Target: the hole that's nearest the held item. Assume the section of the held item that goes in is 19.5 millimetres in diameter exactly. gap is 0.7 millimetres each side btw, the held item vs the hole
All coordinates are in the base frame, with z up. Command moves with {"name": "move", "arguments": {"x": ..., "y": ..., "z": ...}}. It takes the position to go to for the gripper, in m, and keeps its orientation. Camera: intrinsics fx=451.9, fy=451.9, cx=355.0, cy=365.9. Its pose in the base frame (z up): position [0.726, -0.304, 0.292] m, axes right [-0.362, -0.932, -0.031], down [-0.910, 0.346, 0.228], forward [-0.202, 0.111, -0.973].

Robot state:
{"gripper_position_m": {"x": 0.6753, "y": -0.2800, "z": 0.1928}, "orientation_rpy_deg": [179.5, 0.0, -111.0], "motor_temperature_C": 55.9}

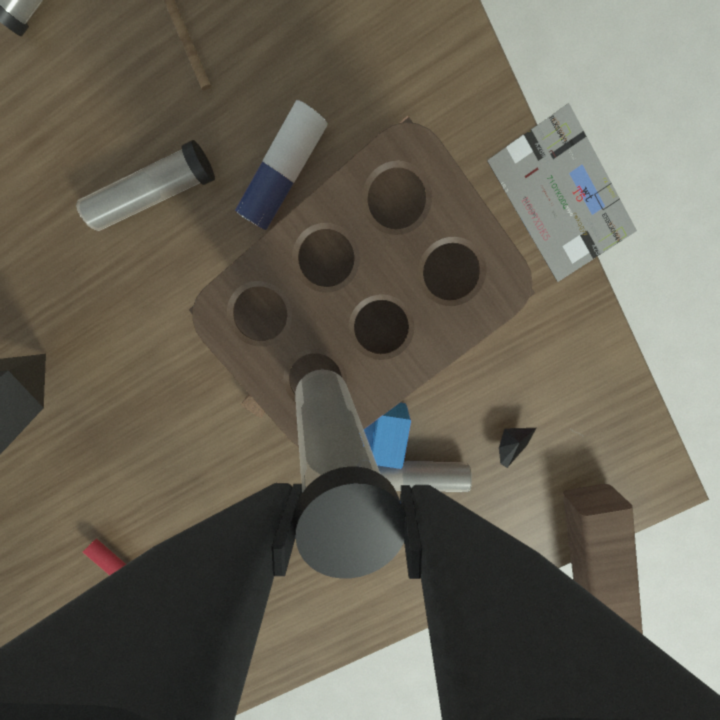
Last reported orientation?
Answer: [179.5, 0.0, -111.0]
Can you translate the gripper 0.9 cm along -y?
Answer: {"name": "move", "arguments": {"x": 0.6753, "y": -0.2890, "z": 0.1928}}
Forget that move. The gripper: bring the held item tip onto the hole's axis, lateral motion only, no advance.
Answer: {"name": "move", "arguments": {"x": 0.6791, "y": -0.2778, "z": 0.1928}}
